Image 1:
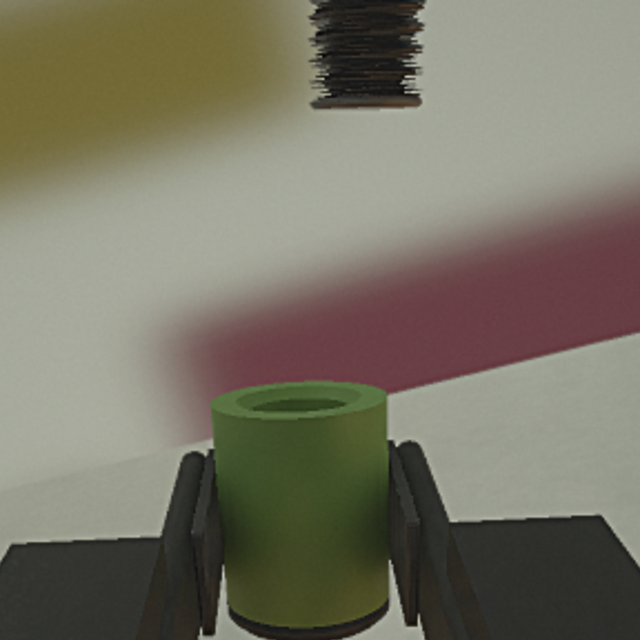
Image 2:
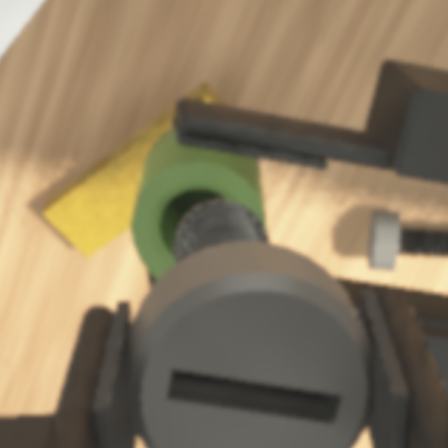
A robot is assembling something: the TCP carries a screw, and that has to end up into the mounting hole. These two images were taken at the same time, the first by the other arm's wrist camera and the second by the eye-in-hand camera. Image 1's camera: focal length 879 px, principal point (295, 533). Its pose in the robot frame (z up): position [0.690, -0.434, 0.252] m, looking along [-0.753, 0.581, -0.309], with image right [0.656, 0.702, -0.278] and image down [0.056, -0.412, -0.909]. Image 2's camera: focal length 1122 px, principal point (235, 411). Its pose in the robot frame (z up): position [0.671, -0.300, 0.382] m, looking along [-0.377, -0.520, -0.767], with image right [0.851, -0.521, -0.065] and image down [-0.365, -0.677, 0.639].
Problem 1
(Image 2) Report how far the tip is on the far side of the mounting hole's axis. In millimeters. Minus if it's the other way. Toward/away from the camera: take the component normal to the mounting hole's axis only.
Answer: -8.0
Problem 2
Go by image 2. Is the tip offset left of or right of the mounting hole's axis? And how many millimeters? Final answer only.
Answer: 3.1 mm right
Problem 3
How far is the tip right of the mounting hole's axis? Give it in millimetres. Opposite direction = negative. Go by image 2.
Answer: 3.1
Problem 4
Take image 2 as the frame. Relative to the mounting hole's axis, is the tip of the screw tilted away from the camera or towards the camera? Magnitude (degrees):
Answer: 1° away
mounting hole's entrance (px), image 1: (298, 398)
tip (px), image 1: (365, 108)
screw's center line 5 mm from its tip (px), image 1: (366, 53)
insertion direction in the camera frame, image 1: [0.05, 0.94, 0.35]
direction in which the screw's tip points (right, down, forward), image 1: [0.02, 0.91, 0.41]
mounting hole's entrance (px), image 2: (199, 229)
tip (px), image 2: (220, 244)
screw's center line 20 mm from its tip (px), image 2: (233, 302)
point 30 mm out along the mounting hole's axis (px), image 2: (194, 303)
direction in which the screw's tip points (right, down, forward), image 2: [-0.08, -0.45, 0.89]
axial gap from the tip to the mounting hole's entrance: 30.2 mm
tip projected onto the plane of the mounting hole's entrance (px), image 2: (221, 178)
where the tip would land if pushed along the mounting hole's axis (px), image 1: (371, 397)
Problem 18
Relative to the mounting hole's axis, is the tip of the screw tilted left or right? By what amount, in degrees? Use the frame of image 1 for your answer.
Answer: 2° left
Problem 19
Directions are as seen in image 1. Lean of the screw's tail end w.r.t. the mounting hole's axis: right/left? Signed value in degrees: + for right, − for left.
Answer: 2
